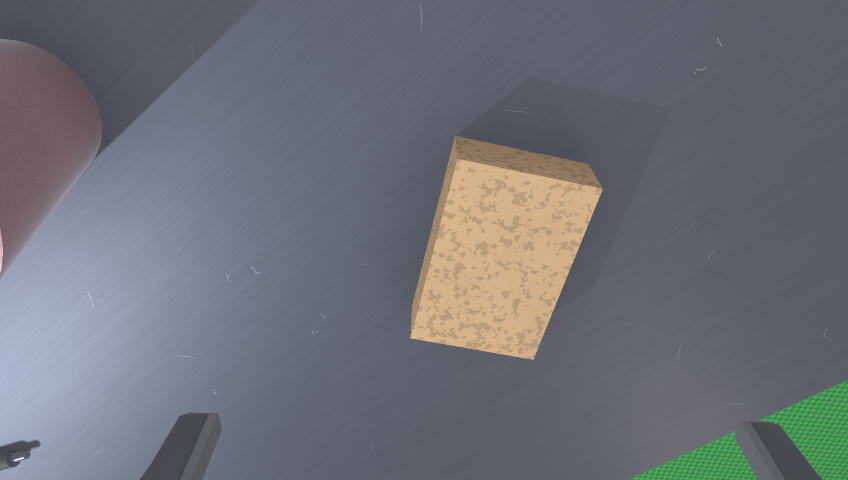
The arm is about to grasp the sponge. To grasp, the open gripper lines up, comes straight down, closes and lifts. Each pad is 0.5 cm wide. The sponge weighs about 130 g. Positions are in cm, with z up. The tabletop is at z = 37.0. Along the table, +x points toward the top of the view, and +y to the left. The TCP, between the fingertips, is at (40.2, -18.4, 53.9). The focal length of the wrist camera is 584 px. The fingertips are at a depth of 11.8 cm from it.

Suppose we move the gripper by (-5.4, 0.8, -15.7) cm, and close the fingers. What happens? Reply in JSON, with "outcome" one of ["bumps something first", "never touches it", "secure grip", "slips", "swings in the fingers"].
{"outcome": "bumps something first"}

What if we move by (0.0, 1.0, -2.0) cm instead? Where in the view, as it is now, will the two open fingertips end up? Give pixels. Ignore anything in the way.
(206, 353) and (655, 360)

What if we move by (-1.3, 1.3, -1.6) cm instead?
(195, 407) and (634, 414)

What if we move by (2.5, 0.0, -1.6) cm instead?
(223, 272) and (735, 280)
